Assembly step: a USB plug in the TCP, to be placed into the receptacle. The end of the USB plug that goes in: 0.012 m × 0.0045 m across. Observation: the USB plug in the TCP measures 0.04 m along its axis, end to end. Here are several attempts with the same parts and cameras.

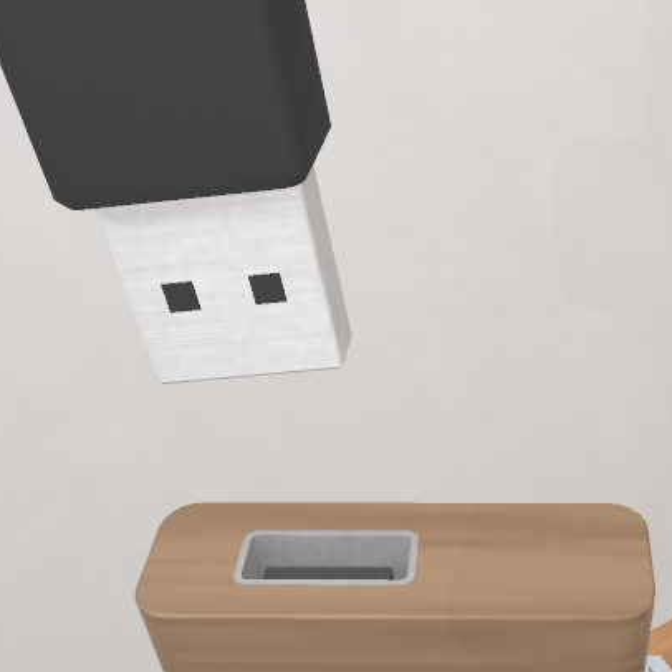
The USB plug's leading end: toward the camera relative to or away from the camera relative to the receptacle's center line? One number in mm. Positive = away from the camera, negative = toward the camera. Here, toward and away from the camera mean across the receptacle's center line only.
1.8
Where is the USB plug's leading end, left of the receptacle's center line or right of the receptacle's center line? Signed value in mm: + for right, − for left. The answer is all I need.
-2.1
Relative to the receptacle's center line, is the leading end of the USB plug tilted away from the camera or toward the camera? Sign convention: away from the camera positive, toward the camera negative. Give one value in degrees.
-6
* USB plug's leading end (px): [257, 361]
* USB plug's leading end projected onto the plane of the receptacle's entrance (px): [297, 546]
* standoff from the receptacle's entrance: 16.4 mm

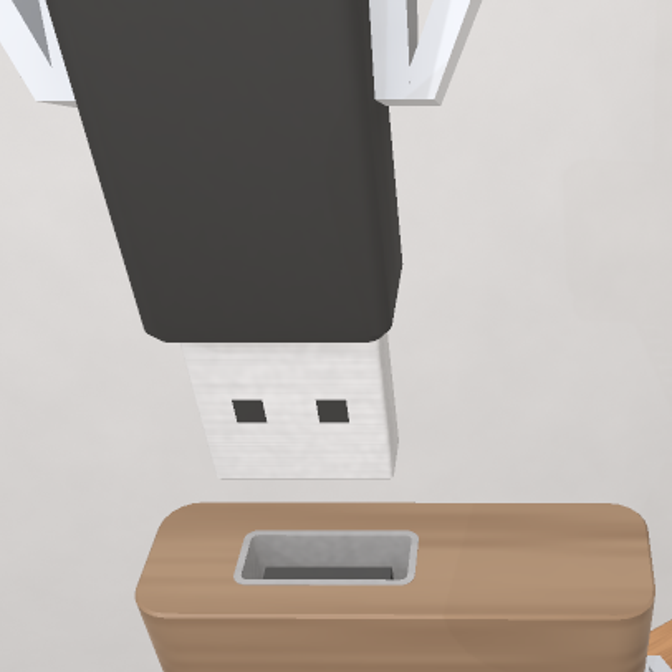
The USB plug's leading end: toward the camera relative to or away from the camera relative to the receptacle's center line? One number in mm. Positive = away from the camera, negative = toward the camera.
0.0
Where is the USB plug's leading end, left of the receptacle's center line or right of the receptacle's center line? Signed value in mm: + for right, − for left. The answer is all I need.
0.0
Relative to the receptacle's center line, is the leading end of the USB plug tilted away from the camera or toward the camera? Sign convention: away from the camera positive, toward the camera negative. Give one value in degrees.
0
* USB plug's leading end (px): [309, 460]
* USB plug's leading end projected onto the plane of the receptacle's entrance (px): [327, 557]
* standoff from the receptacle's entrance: 9.2 mm

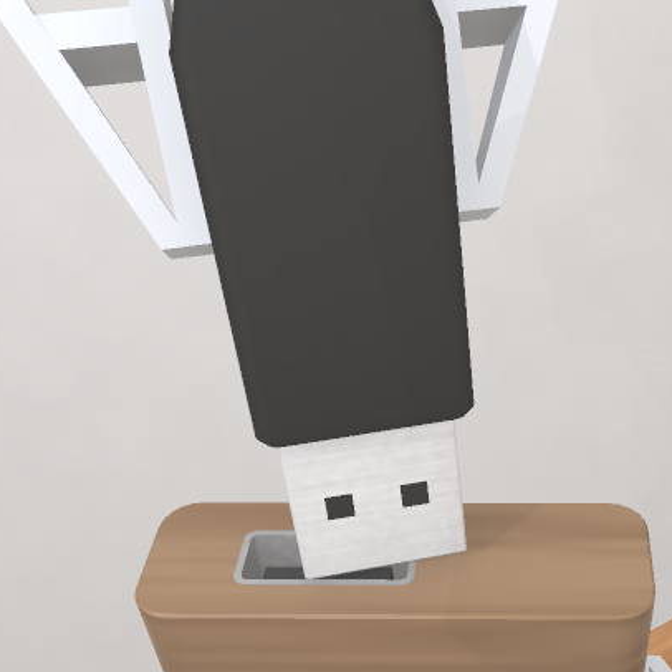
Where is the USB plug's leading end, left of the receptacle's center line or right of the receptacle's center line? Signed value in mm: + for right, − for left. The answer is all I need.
4.2
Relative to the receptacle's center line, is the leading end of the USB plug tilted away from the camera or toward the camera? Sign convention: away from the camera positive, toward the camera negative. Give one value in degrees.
-10
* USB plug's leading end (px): [383, 551]
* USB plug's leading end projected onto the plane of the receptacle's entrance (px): [384, 556]
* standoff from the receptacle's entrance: 0.5 mm

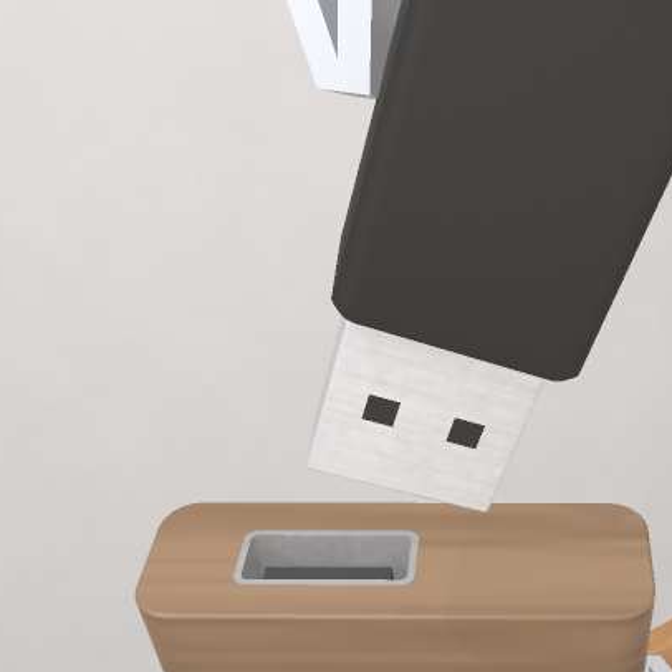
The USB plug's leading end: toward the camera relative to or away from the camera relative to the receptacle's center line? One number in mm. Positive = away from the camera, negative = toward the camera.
-4.5
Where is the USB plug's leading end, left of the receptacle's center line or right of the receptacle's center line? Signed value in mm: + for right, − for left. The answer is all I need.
5.8
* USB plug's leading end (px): [399, 472]
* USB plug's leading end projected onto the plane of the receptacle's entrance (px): [411, 588]
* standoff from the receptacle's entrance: 10.8 mm

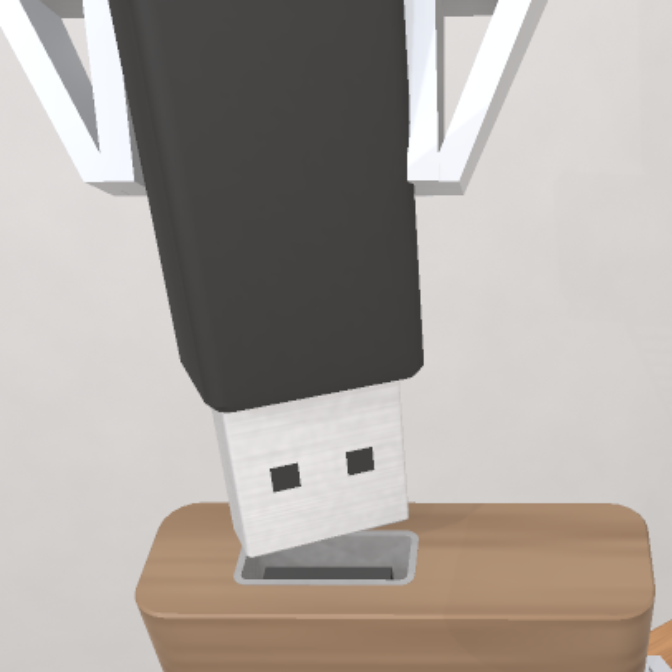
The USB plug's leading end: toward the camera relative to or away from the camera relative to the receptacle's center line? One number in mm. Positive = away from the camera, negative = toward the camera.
-0.1
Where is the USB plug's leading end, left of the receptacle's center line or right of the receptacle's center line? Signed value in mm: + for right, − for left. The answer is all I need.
0.0
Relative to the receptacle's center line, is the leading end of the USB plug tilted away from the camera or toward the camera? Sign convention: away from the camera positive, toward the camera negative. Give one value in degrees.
-10
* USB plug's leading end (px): [322, 525]
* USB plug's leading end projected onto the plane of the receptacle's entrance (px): [328, 557]
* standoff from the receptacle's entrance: 3.2 mm

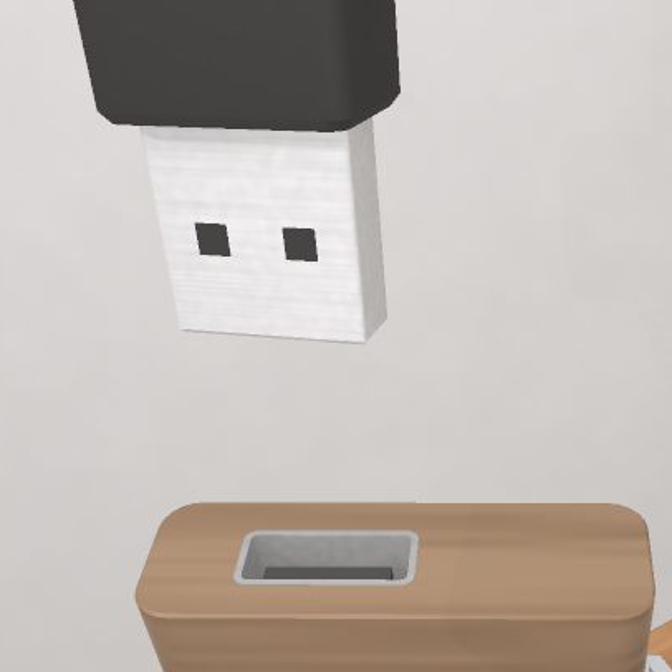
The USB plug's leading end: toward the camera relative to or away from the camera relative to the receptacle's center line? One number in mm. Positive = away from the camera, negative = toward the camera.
0.0
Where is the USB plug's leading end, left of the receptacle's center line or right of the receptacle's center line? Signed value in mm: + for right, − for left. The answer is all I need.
0.0
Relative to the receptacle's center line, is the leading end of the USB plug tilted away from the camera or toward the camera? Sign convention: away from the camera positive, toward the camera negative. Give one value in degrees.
-11
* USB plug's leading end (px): [284, 326]
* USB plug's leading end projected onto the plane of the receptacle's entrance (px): [327, 557]
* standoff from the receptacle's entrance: 19.6 mm

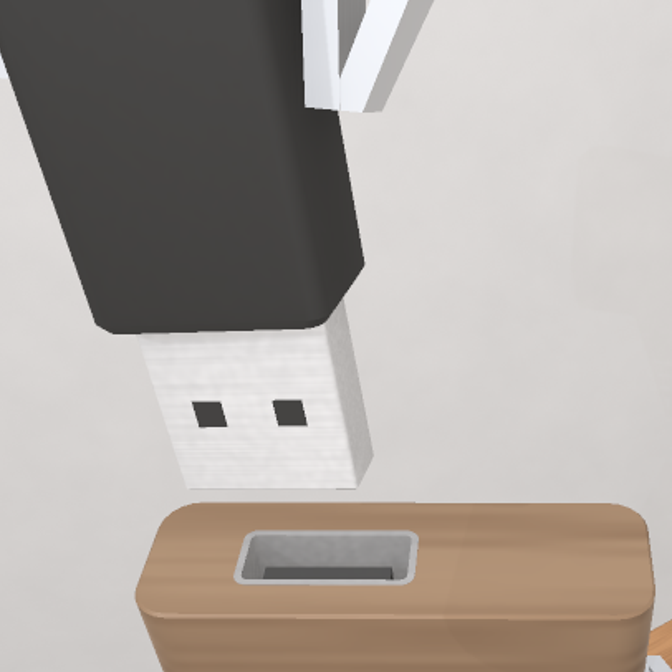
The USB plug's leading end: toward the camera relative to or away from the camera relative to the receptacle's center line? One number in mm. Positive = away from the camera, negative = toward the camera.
-1.4
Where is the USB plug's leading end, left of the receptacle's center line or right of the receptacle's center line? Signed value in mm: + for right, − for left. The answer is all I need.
-2.0
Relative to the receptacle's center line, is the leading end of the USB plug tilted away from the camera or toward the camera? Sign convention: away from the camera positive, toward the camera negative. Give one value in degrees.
-9
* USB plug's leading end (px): [281, 474]
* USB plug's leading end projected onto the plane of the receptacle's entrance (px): [303, 575]
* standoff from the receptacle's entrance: 9.5 mm

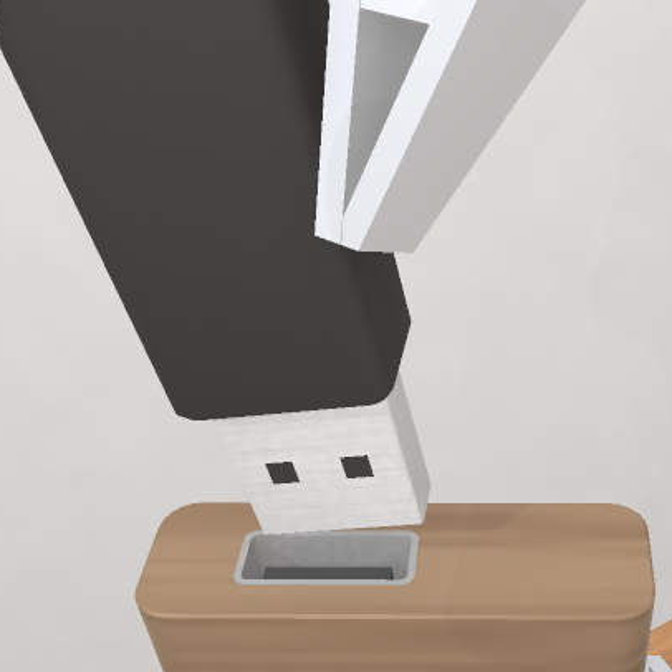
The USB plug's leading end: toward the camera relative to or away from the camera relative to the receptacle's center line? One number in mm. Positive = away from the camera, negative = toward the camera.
0.3
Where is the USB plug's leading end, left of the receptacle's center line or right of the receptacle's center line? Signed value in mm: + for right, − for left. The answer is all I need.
2.1
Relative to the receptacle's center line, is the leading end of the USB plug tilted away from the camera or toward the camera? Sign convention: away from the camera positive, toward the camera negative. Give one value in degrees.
-2
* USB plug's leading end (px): [348, 510]
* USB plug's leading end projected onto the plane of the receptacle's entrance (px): [354, 550]
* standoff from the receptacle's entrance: 3.9 mm
